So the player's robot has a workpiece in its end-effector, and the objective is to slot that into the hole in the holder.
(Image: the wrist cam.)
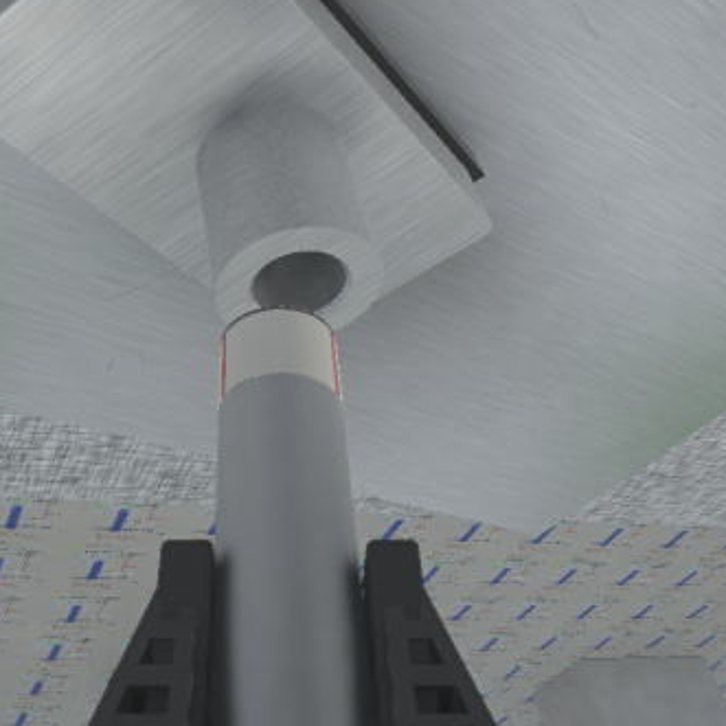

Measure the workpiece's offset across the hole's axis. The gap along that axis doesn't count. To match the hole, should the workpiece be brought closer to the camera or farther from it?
Farther
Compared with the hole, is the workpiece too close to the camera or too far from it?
Too close
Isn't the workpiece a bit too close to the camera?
Yes
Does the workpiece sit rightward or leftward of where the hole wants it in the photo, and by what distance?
Leftward, 6.0 mm
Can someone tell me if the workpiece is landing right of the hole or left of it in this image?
It's landing left of it.
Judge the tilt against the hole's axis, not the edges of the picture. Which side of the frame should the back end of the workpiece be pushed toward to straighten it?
Right
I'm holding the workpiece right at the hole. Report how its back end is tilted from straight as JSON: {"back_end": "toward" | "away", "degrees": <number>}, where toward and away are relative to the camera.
{"back_end": "toward", "degrees": 6}
